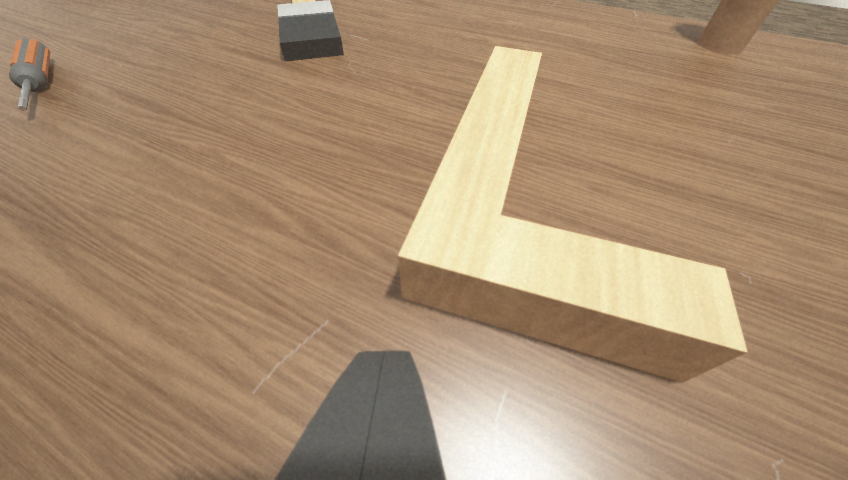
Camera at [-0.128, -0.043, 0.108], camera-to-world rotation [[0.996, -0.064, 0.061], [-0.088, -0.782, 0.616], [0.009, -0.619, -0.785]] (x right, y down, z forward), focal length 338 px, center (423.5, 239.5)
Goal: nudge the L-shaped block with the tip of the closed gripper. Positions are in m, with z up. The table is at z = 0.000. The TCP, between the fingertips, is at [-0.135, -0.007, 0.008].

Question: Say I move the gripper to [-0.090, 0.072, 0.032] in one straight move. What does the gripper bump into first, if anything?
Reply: The L-shaped block
